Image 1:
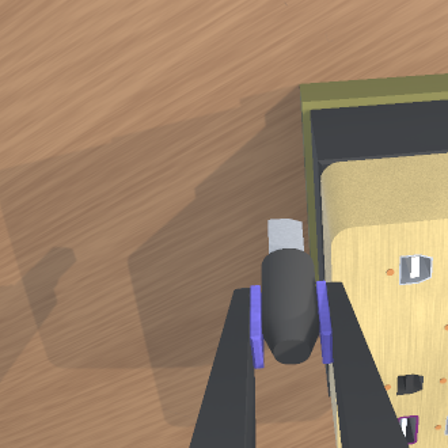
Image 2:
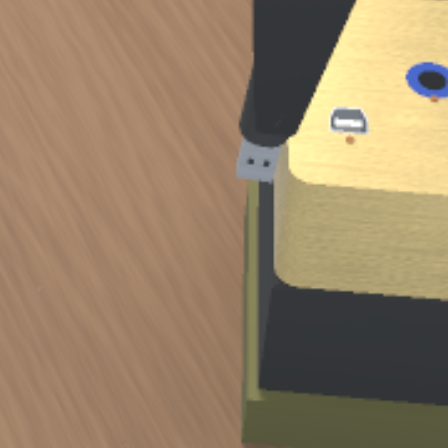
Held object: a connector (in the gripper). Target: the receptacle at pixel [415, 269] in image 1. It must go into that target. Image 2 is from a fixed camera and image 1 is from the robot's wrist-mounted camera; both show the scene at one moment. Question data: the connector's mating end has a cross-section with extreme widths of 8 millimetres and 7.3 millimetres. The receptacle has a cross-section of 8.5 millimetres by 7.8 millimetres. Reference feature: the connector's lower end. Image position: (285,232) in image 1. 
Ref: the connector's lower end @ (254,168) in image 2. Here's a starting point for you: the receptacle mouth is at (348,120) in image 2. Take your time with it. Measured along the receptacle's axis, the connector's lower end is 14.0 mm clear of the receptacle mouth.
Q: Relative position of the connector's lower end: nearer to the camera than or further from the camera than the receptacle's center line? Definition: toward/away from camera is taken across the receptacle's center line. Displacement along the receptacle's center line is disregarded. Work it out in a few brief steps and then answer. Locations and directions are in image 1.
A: Image 1: tip at (285,232), receptacle at (415,269)
Image 2: tip at (254,168), receptacle at (348,120)
Let g be the gap along the axis, d the offset away from image 1's camera, and s the offset to the right in image 1
s ≈ -28.6 mm
In image 1 it looks -16.4 mm out along the axis: 0.62 g + 0.78 d + 0.1 s = -16.4
In image 2 it looks -18.9 mm across the axis (right is positive): 0.96 d - 0.29 s = -18.9
Solving: g = 13.8 mm, d = -28.3 mm
=> Nearer
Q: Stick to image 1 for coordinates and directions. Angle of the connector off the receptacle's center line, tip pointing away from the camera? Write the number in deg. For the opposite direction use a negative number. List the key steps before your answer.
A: If it were straight, the connector would be seen about 33° from end-on
It's seen about 38° from end-on
Its back end leans 38 - 33 = 5° further from the camera, so its tip points nearer to the camera
=> -5
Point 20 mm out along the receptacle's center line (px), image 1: (431,318)
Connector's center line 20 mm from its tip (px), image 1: (289,293)
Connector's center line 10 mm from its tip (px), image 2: (262,136)
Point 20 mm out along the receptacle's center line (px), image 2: (358,58)
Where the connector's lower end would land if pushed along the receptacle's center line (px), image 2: (248,212)
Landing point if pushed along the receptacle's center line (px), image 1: (284,200)
